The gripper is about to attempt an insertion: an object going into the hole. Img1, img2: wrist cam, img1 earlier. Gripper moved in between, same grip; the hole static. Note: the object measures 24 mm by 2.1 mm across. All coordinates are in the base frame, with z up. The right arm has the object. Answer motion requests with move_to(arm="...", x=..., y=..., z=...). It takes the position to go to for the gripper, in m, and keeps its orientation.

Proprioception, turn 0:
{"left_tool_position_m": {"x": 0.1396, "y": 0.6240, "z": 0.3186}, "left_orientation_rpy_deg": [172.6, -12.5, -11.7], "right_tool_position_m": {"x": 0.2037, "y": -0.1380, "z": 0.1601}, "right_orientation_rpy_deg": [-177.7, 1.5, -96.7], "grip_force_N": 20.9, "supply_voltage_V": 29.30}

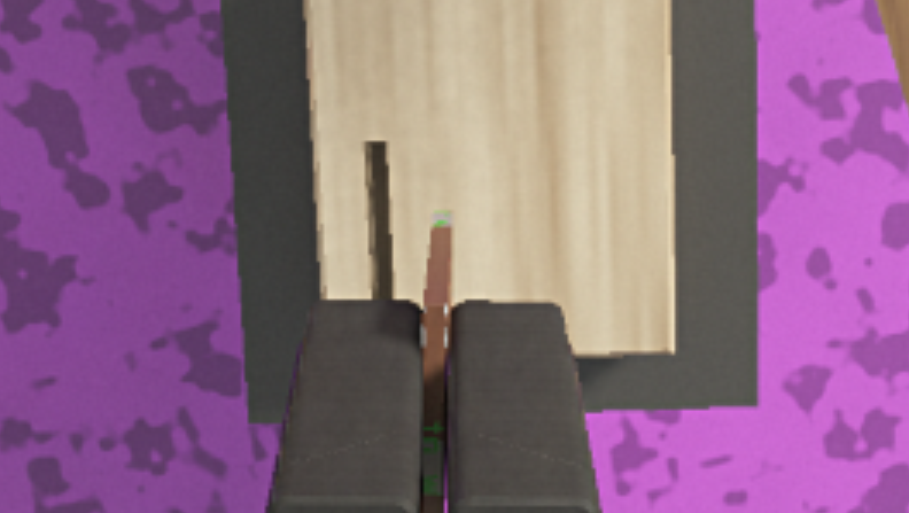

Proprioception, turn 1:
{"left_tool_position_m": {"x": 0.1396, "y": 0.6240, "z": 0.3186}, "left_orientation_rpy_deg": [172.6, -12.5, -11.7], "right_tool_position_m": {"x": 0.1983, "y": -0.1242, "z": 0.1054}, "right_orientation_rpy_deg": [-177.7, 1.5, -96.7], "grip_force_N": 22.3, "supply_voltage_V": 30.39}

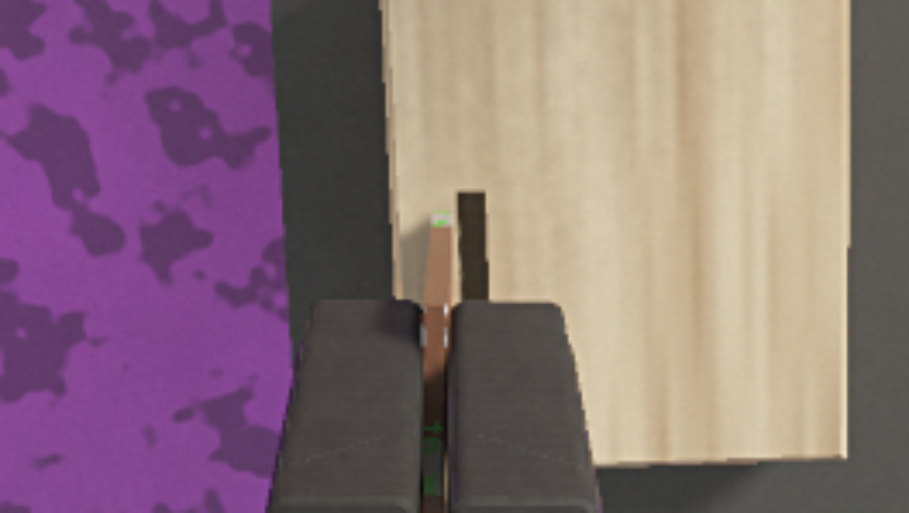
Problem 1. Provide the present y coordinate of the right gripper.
-0.1242 m

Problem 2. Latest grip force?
22.3 N

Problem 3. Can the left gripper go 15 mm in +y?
move_to(arm="left", x=0.1396, y=0.6390, z=0.3186)
